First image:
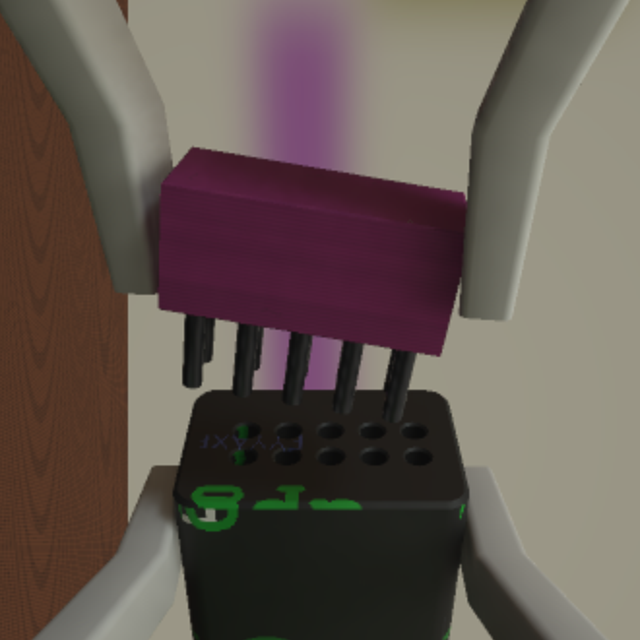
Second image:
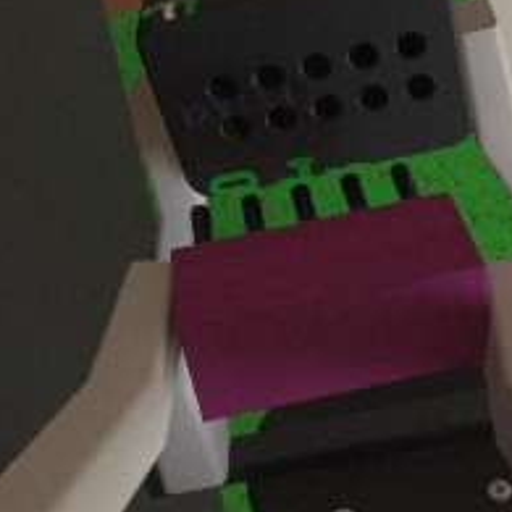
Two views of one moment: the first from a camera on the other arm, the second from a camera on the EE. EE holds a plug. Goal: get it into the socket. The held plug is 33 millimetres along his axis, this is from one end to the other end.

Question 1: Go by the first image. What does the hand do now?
Swing the plug's tail end 8° to the left, pivoting on its leading end. Twist it 5° anticlockwise, as seen from its tail end. Shift the plug 6 mm to the right and 11 mm further from the camera. Then push it straight in.
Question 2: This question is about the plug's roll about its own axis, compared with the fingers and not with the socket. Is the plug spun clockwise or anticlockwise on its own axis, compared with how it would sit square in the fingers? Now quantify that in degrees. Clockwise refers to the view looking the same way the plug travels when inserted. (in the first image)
anticlockwise, 8°
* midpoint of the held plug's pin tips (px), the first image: (294, 386)
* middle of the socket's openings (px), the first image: (330, 443)
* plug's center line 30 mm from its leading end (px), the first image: (319, 208)
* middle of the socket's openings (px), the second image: (321, 88)
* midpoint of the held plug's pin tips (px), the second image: (303, 212)
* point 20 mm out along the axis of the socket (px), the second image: (325, 151)
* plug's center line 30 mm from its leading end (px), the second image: (336, 331)
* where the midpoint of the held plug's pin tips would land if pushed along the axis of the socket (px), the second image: (301, 148)
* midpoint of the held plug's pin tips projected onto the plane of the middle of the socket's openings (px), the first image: (296, 479)
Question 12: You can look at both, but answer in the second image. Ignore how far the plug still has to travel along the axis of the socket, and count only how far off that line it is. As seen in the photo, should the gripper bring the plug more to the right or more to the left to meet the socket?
It should bring it more to the right.
